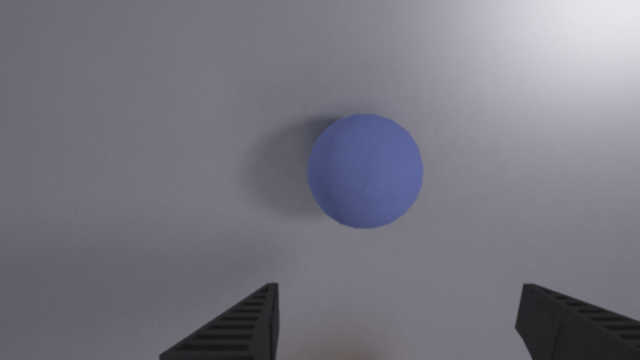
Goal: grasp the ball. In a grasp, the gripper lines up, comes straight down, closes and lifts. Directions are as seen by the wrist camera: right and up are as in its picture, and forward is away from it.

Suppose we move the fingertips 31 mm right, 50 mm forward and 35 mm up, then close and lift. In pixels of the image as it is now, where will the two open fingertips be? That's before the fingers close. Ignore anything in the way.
(358, 192) and (532, 193)

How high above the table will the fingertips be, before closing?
38 mm

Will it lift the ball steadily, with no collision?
No

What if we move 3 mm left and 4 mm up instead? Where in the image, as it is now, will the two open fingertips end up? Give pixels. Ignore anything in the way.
(269, 293) and (509, 294)

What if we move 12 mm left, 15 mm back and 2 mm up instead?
(233, 316) and (503, 316)

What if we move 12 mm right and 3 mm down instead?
(315, 314) and (555, 315)

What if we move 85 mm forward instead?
(295, 256) and (440, 256)
